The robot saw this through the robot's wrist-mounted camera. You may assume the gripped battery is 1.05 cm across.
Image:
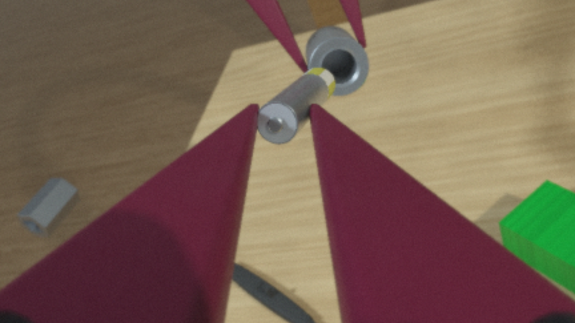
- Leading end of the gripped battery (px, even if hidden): [318, 84]
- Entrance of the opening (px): [339, 67]
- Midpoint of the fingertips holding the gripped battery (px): [284, 110]
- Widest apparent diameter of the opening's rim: 35 px
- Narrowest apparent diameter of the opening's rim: 34 px
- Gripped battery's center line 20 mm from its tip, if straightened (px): [323, 99]
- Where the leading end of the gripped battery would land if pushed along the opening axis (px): [316, 74]
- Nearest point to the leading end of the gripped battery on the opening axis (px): [344, 76]
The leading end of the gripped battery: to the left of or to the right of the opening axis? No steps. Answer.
Left
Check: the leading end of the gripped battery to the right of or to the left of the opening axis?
Left
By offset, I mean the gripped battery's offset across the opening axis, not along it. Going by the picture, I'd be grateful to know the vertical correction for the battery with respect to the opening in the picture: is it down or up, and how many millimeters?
Up, 2.5 mm
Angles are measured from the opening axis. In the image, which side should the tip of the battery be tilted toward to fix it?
Left
